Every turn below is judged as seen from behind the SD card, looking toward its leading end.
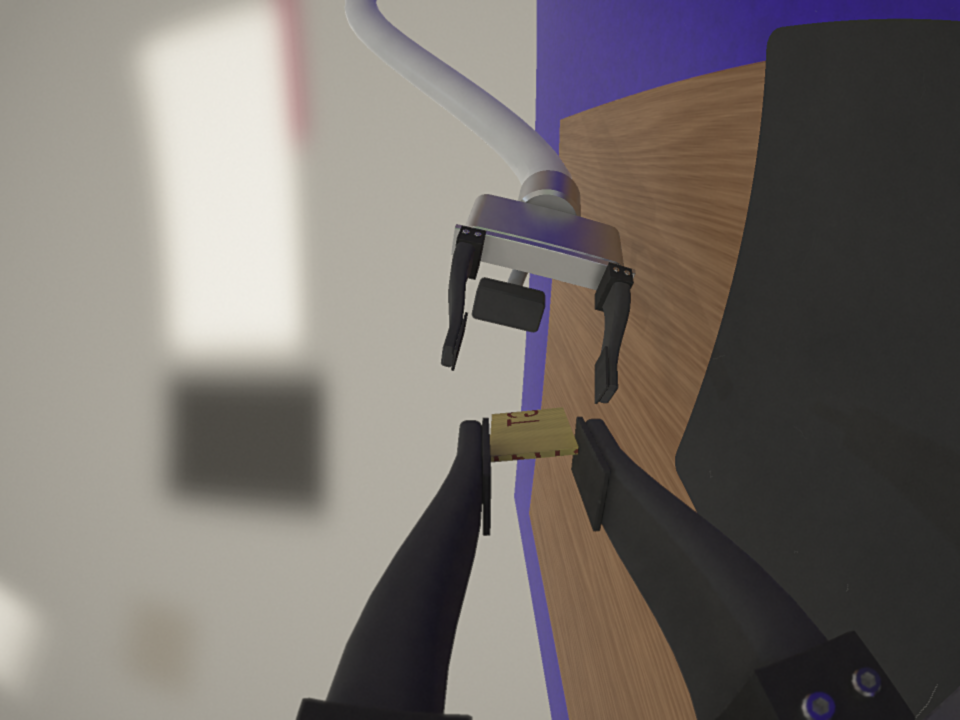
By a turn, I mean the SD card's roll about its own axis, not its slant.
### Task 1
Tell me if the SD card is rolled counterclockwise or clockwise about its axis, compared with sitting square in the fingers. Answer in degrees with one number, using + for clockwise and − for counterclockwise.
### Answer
-6
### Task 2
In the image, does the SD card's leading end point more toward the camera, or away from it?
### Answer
away
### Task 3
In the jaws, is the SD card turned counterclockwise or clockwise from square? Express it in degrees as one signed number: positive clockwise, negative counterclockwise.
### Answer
-6
